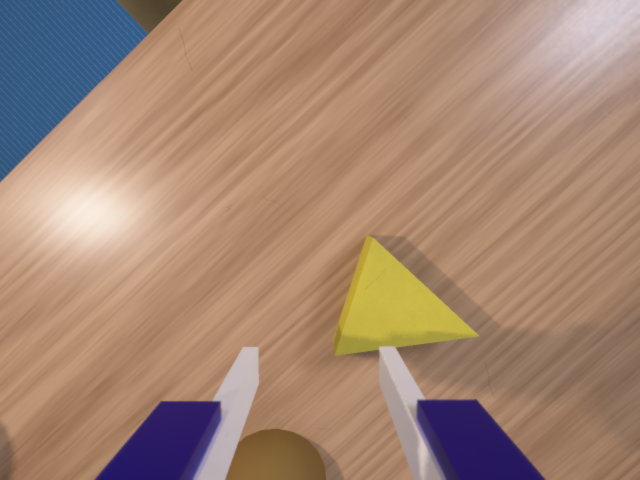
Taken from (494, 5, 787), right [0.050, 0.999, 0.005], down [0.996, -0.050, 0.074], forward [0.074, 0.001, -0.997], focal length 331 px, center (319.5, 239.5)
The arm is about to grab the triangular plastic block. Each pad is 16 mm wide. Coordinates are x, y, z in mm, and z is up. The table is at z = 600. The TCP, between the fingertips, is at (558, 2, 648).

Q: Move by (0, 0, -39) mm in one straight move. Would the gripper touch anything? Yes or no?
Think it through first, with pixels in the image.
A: Path of the gripper's tip: (318, 364) to (318, 332)
Height above the table: 48 mm to 10 mm
After 28 mm, a finger hits the triangular plastic block at (370, 350).
Answer: Yes

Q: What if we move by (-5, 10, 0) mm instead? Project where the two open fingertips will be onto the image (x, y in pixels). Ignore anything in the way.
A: (281, 352) and (401, 351)

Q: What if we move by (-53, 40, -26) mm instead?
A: (342, 233) and (445, 233)

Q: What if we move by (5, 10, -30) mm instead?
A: (289, 347) and (388, 346)

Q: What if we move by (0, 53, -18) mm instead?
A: (374, 343) and (480, 342)

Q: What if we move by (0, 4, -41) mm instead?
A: (279, 331) and (373, 330)

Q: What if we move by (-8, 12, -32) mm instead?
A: (291, 322) and (389, 322)

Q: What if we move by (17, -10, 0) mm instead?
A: (237, 404) and (356, 403)
